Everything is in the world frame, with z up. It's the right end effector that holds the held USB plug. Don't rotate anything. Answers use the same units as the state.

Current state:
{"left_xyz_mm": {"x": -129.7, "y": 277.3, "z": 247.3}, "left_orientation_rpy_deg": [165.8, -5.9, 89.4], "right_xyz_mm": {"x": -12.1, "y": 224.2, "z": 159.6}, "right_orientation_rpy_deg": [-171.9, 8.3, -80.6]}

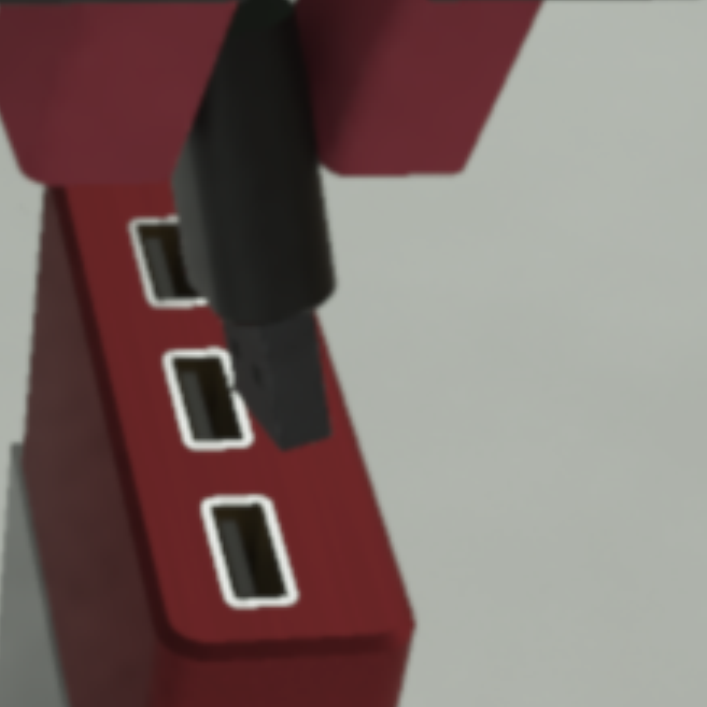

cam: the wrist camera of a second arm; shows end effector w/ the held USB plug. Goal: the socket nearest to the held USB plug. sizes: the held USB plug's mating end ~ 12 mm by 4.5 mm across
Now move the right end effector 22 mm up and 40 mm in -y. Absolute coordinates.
{"x": -12.1, "y": 184.2, "z": 181.6}
